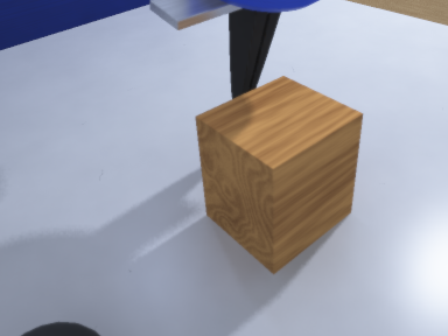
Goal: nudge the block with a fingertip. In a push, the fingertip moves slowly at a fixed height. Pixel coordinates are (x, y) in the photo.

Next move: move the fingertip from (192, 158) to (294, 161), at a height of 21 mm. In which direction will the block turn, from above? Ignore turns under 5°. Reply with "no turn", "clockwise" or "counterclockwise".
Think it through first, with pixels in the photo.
In the photo, it goes mostly right.
The center of mass is at (279, 168). Projected to the push's height, it's at (278, 189).
The push's line passes above the center of mass.
Pushing right, above the center of mass, turns it clockwise.
Answer: clockwise
